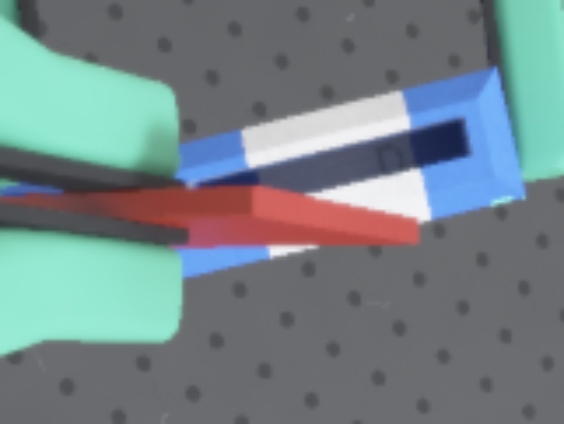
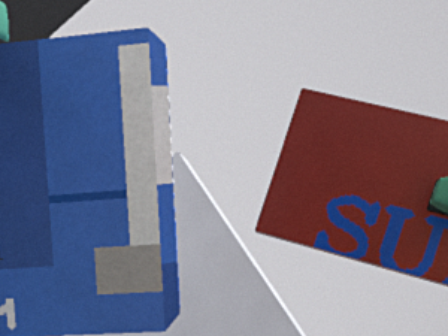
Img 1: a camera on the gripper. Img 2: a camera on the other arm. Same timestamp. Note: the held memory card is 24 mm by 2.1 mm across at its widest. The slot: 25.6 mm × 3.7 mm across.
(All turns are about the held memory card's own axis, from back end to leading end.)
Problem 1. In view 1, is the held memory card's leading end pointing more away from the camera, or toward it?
away
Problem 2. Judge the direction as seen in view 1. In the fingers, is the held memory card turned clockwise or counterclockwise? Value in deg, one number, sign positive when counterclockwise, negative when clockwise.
-1.8
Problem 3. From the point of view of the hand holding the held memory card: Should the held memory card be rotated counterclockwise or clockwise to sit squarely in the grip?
counterclockwise
